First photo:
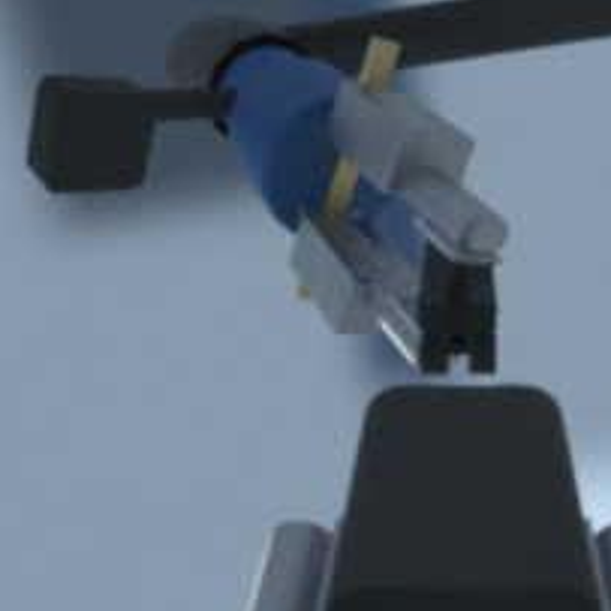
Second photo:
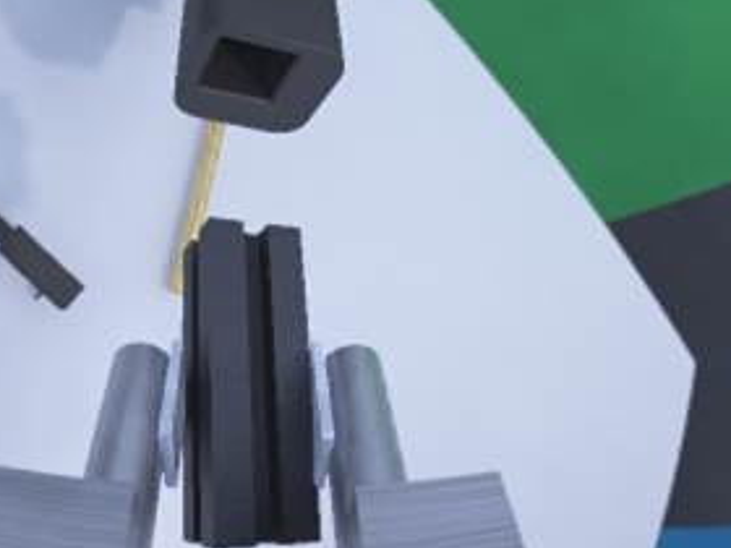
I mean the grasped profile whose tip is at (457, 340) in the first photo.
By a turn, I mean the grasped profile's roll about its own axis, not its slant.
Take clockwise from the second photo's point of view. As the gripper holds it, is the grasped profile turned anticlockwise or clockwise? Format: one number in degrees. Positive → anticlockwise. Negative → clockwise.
-20
